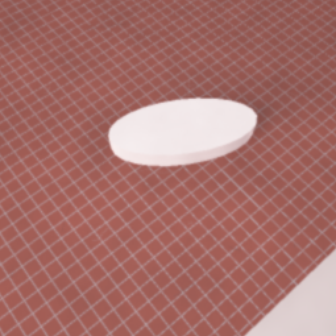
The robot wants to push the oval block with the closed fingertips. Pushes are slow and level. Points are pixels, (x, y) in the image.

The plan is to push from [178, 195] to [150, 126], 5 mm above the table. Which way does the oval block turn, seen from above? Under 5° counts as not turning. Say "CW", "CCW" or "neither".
CW
